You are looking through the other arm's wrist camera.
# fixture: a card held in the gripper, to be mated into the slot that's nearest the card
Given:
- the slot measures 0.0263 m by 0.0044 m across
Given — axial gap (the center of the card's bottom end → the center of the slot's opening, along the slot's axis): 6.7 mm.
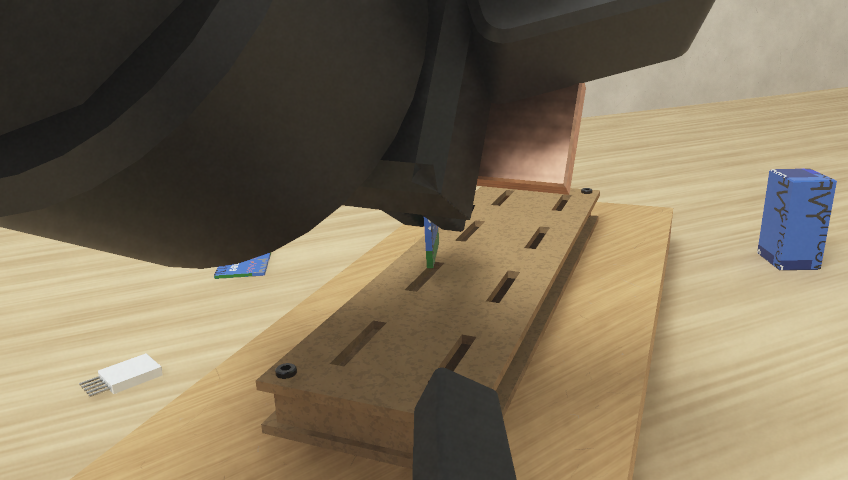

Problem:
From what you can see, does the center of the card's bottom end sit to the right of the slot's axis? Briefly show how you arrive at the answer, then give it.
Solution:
Lower end at x=433, y=255, slot at x=425, y=275
Gap along the axis ≈ 6.7 mm
Pushed straight in, it lands at x=433, y=273
Its miss has a component of 8.4 px to the right
Scale that way ≈ 2.94 px/mm
Offset = 8.4 / 2.94 = 2.9 mm
Answer: yes
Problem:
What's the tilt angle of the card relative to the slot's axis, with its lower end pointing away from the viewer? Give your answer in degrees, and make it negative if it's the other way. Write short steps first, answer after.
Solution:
Lower end at x=433, y=255
10 mm back along its center line: x=431, y=227
If it were straight, that would be at x=432, y=227
The difference has a component of 0.1 px away from the viewer
At about 0.96 px/mm, that's 0.1 / 0.96 = 0.1 mm
Its rear end leans asin(0.1 / 10) = 1° that way, so its lower end points toward the viewer
Answer: -1
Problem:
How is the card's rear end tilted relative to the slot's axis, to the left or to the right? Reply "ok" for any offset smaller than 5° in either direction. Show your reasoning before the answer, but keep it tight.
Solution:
Lower end at x=433, y=255
10 mm back along its center line: x=431, y=227
If it were straight, that would be at x=432, y=227
The difference has a component of 0.9 px to the left
At about 3.0 px/mm, that's 0.9 / 3.0 = 0.3 mm
Its rear end leans asin(0.3 / 10) = 2° that way, so its lower end points to the right
Answer: ok
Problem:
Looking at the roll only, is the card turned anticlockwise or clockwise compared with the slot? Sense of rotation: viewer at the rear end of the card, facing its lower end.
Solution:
anticlockwise
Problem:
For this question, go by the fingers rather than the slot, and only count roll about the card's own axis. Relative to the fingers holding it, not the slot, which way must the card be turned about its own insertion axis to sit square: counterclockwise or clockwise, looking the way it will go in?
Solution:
Clockwise
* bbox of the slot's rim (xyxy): [404, 261, 444, 291]
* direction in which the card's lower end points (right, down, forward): [0.06, 0.94, 0.32]
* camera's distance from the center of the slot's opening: 22.9 cm
